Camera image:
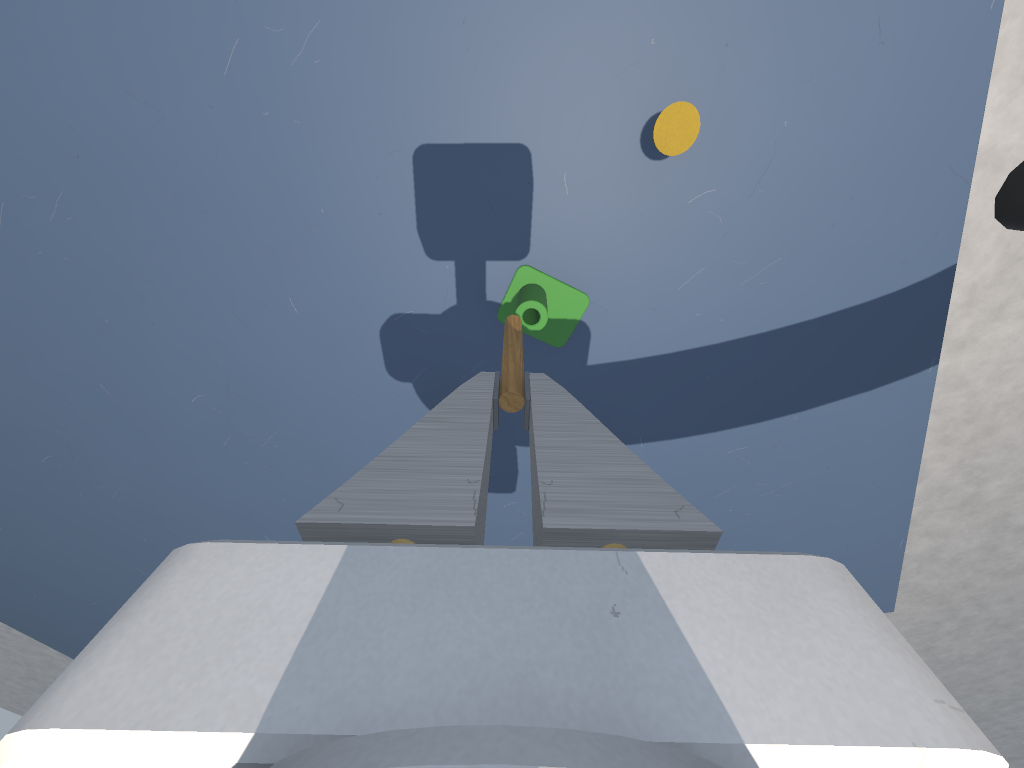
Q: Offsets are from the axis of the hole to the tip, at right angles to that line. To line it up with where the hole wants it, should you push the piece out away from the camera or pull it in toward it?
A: Pull in
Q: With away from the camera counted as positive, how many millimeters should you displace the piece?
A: -1.5 mm
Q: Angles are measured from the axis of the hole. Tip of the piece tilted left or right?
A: Left
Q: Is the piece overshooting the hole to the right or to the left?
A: left
